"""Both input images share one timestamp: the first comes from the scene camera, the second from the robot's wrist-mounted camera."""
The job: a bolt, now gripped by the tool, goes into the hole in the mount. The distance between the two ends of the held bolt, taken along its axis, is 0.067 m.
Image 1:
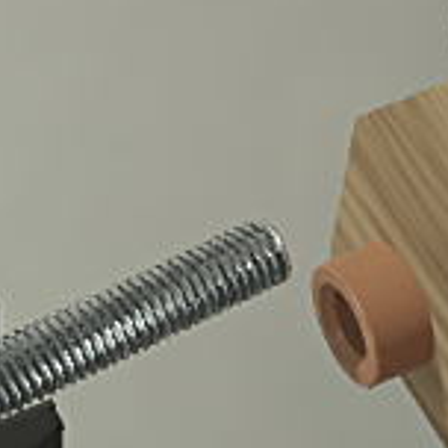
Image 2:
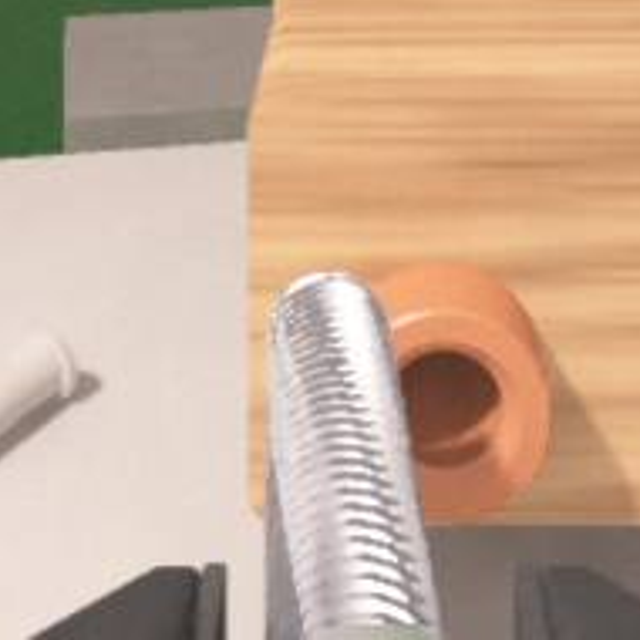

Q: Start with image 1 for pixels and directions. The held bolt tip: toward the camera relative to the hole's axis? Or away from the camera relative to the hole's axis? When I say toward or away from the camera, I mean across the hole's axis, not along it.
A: toward
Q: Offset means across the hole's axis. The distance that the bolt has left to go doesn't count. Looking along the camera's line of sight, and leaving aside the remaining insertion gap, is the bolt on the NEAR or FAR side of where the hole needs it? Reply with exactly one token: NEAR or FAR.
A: NEAR
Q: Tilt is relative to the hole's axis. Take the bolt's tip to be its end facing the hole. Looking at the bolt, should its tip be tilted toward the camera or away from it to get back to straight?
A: toward
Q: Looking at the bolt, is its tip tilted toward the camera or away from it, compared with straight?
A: away
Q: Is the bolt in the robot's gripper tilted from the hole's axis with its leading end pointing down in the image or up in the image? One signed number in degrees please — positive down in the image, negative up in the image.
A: -3
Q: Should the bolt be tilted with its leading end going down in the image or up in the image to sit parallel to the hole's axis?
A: down
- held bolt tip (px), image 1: (272,249)
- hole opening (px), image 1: (343,327)
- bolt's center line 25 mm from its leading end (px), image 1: (141,311)
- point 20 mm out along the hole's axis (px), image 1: (236,373)
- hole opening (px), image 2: (445,419)
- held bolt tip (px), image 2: (327,331)
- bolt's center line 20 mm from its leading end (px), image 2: (337,442)
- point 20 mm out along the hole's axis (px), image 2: (457,544)
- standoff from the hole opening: 0.008 m
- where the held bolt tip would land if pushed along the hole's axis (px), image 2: (329,291)
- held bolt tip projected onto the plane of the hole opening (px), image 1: (316,230)
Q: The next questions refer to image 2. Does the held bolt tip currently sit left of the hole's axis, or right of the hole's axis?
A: left
